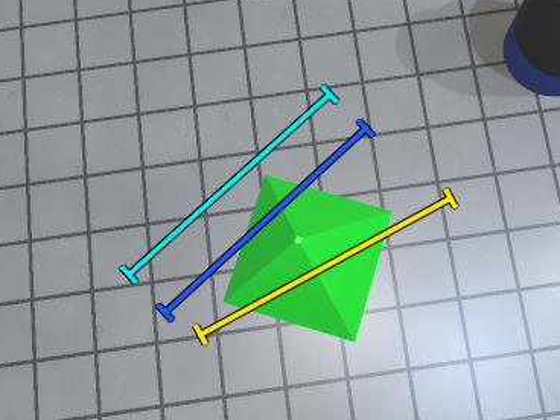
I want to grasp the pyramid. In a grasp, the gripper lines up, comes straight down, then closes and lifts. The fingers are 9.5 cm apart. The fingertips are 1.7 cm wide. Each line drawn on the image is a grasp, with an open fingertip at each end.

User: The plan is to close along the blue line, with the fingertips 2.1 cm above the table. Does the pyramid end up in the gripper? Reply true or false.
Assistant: false
